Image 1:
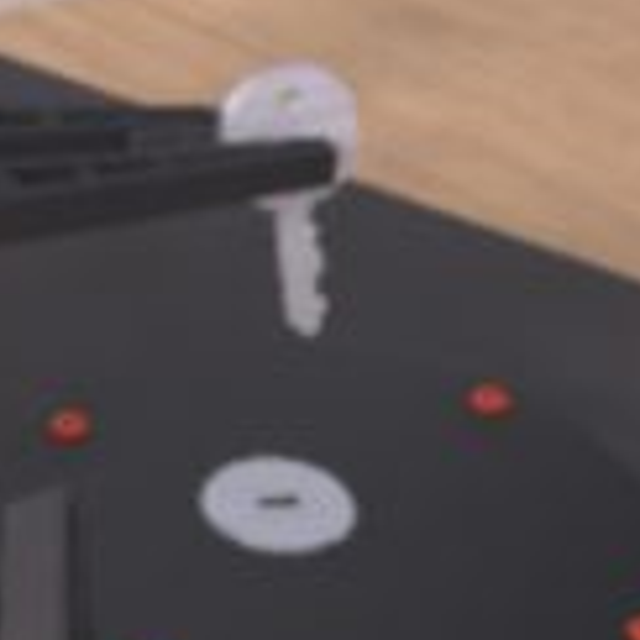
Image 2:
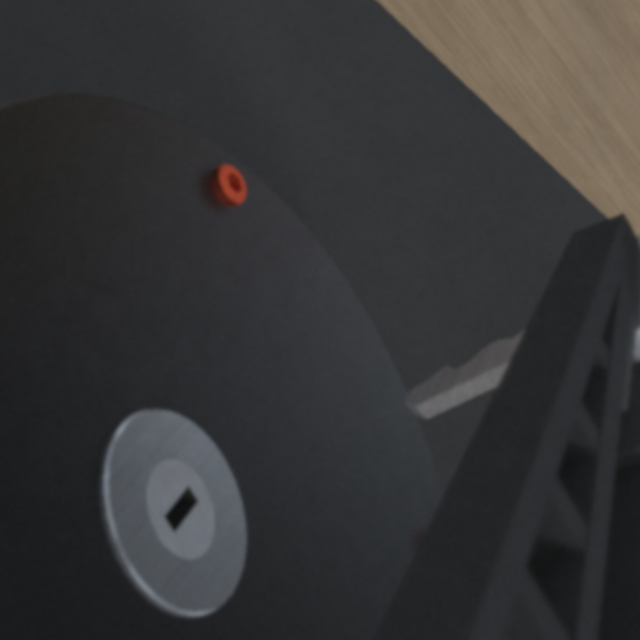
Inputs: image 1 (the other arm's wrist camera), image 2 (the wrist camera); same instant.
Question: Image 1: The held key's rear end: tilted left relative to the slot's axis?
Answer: Yes

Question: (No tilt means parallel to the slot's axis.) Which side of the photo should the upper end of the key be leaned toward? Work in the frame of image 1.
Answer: The right.

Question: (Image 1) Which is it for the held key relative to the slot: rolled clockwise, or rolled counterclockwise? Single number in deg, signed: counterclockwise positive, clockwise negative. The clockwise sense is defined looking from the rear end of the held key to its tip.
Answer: +7.6
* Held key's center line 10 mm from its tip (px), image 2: (473, 373)
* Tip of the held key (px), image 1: (309, 332)
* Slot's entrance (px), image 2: (181, 508)
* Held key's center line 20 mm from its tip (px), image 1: (298, 222)
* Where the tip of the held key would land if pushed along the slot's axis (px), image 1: (291, 496)

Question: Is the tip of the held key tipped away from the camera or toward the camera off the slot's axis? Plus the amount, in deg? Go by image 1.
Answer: 4.1 degrees toward

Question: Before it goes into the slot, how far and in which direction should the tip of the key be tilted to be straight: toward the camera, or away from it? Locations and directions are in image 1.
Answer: 4.1° away from the camera

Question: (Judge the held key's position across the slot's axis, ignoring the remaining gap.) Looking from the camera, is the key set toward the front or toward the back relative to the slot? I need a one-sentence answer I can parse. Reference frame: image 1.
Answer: It is set toward the back.
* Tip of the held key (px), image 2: (412, 403)
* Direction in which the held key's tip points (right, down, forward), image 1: [0.15, 0.93, 0.34]
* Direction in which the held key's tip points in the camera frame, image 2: [-0.81, 0.41, 0.42]
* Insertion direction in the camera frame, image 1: [-0.02, 0.89, 0.45]
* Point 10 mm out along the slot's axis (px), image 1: (283, 454)
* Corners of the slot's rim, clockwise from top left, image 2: (188, 485), (198, 501), (174, 533), (163, 516)
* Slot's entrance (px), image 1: (278, 501)
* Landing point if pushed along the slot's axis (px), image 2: (185, 489)

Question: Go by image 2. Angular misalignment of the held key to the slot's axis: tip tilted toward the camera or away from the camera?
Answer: Away

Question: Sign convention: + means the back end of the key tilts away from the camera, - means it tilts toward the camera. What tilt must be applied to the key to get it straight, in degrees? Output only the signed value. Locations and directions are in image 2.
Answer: +11.0

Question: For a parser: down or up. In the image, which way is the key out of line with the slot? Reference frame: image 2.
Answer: up

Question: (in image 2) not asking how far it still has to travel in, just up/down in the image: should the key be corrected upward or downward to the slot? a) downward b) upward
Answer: a
